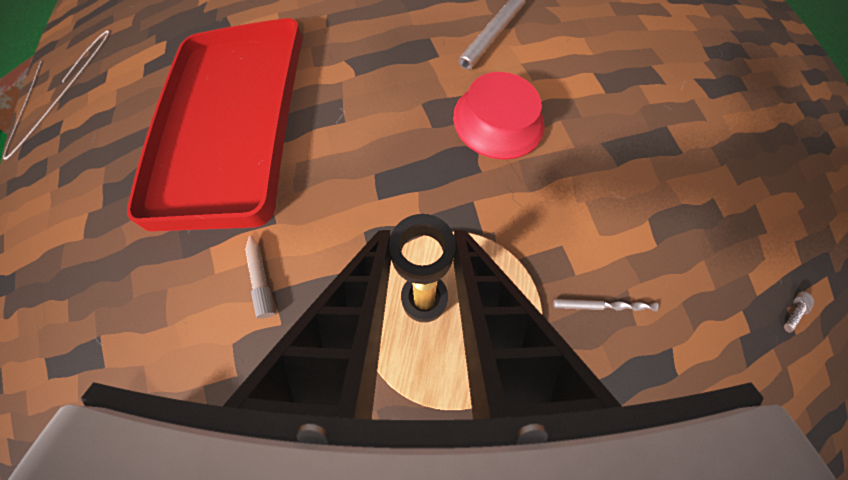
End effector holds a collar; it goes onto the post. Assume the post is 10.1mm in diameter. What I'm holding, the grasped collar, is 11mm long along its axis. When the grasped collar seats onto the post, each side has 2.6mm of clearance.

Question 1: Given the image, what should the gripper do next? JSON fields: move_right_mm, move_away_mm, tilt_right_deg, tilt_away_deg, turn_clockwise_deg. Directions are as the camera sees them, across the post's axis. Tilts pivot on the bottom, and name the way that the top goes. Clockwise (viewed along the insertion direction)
{"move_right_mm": 1.1, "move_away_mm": -5.0, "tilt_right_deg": 0, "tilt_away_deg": -2, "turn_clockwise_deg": 0}
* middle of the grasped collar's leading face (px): (422, 254)
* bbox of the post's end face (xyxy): [417, 269, 432, 284]
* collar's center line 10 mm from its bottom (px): (422, 245)
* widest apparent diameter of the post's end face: 15 px
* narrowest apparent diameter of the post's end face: 15 px
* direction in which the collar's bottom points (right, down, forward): [-0.01, 0.37, 0.93]
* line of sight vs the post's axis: 14 deg
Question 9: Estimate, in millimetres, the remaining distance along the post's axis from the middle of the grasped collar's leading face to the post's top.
Unclear when looking along the axis: roughly 3 to 20 mm. A side view would settle it.
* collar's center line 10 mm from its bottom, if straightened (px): (422, 246)
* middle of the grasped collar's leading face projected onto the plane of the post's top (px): (422, 265)
